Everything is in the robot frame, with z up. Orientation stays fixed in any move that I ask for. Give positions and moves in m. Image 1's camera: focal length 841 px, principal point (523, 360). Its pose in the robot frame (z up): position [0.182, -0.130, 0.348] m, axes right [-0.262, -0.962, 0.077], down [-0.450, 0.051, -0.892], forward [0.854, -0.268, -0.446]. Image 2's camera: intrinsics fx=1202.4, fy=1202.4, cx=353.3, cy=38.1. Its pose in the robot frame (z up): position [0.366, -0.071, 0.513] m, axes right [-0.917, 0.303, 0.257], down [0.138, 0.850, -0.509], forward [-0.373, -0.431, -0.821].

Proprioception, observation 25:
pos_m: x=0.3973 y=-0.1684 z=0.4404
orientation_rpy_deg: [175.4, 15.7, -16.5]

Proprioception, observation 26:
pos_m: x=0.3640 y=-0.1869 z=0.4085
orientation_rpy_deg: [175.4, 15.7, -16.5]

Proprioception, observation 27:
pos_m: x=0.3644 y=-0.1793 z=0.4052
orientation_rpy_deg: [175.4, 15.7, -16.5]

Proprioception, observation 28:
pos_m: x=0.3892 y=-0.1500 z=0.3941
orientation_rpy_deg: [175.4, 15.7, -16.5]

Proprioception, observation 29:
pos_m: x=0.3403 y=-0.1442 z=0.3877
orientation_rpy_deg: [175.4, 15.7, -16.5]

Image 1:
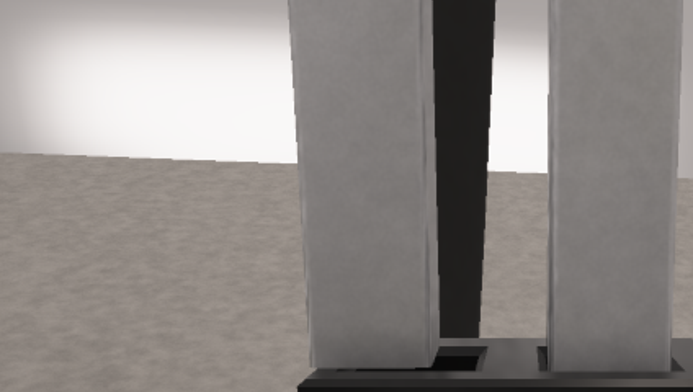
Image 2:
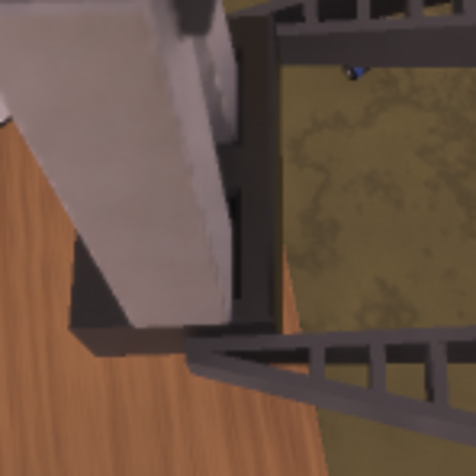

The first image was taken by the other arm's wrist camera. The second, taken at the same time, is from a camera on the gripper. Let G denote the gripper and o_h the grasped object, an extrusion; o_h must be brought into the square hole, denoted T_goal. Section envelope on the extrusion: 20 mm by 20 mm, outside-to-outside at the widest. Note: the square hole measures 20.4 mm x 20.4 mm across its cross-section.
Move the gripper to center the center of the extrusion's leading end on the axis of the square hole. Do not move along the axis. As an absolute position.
x=0.3386 y=-0.1508 z=0.3882
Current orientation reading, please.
[175.4, 15.7, -16.5]
